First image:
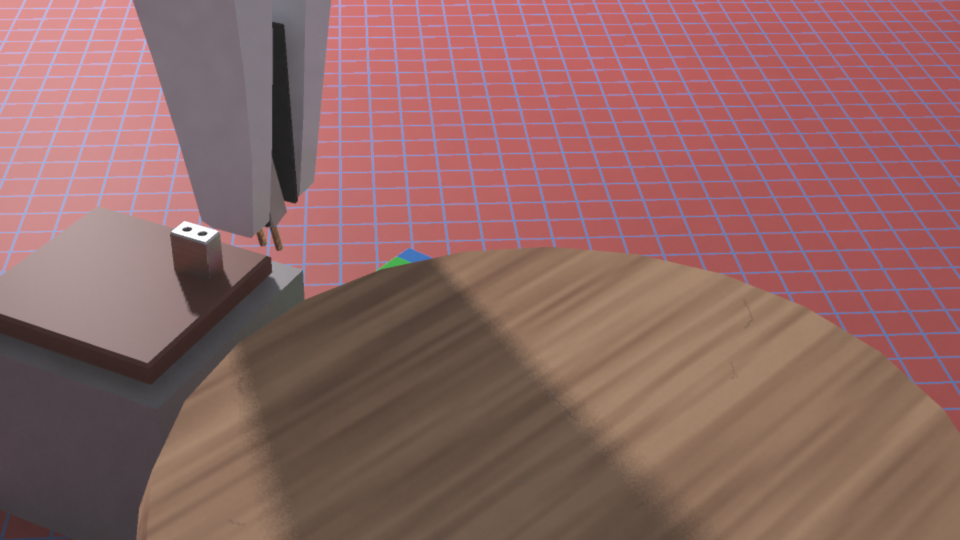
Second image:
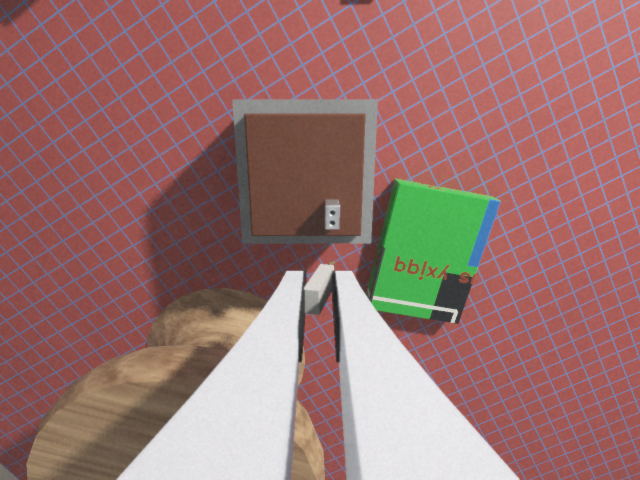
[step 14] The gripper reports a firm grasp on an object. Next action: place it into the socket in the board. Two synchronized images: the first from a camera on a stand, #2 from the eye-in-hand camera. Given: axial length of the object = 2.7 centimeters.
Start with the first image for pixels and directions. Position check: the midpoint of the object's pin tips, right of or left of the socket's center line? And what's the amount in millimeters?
right, 14 mm
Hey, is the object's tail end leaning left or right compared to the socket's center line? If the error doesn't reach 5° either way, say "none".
left
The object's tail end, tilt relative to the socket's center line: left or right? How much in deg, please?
left, 9°
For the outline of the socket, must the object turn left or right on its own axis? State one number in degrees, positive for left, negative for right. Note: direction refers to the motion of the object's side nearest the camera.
0
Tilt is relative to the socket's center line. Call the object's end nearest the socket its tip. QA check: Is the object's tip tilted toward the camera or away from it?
The tip is tilted 11° away from the camera.
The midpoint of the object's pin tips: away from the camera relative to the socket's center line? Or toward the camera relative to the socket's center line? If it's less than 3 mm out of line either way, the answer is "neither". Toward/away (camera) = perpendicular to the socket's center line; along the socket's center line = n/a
toward
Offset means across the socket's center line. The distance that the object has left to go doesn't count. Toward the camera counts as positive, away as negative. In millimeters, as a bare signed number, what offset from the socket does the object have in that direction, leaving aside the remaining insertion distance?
10
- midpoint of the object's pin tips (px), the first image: (271, 246)
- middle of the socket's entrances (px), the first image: (194, 231)
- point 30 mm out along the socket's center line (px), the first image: (179, 88)
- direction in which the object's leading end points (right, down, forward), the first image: [0.09, 0.69, 0.72]
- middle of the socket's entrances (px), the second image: (332, 218)
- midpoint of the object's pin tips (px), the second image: (332, 267)
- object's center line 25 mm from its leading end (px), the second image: (313, 299)
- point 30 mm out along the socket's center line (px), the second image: (335, 250)
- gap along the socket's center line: 2 mm
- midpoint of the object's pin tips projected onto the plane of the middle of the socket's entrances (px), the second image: (332, 265)
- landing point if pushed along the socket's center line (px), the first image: (271, 253)
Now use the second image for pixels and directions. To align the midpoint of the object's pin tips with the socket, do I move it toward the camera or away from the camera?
toward
